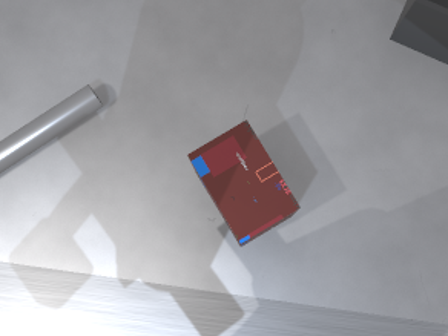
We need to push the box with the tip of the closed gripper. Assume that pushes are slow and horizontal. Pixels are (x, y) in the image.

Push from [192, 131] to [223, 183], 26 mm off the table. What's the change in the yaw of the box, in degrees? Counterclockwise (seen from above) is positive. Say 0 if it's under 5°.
11
